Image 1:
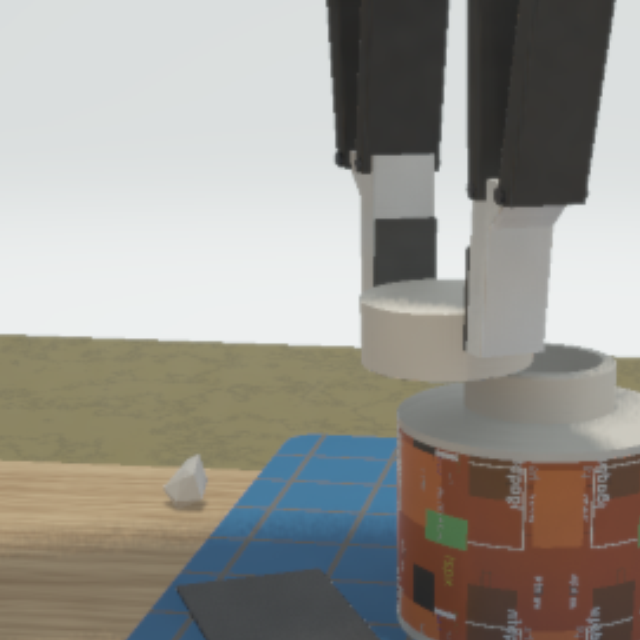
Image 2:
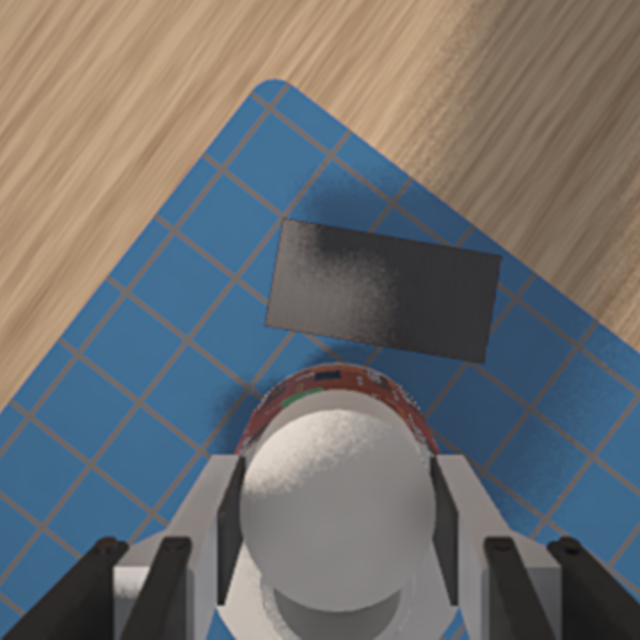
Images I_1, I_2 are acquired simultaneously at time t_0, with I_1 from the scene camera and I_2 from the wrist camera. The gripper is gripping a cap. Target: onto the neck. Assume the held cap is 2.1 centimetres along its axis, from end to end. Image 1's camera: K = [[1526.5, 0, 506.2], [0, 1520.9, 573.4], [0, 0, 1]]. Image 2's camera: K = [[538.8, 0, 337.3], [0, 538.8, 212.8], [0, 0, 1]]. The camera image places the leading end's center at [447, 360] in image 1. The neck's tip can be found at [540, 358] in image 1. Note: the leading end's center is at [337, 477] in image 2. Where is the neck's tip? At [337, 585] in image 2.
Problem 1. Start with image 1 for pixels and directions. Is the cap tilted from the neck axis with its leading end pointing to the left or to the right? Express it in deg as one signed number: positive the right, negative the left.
2
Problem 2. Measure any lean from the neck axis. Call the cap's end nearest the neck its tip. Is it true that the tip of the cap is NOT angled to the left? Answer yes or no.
yes
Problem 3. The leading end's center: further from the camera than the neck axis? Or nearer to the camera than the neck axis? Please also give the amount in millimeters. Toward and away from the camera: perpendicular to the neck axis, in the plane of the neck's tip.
20 mm nearer
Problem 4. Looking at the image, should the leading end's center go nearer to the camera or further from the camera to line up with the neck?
Further
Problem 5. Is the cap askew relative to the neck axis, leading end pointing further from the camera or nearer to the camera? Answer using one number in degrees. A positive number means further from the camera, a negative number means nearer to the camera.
1
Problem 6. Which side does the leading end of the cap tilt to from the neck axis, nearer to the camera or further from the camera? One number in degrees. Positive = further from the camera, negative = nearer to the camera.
1
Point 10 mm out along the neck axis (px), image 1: [541, 329]
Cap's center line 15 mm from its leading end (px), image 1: [446, 315]
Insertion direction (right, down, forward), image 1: [-0.02, 0.93, 0.36]
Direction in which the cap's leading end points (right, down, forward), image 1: [0.00, 0.93, 0.38]
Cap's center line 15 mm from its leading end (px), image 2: [337, 499]
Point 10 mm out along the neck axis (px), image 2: [337, 606]
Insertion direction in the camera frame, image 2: [0.00, 0.02, 1.00]
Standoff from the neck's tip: 3 mm
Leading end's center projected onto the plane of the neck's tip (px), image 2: [337, 472]
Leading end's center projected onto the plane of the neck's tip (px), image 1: [447, 370]
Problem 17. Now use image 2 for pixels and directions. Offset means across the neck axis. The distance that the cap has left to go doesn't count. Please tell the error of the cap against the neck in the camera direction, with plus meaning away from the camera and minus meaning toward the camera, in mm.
-37 mm
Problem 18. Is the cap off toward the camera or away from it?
toward
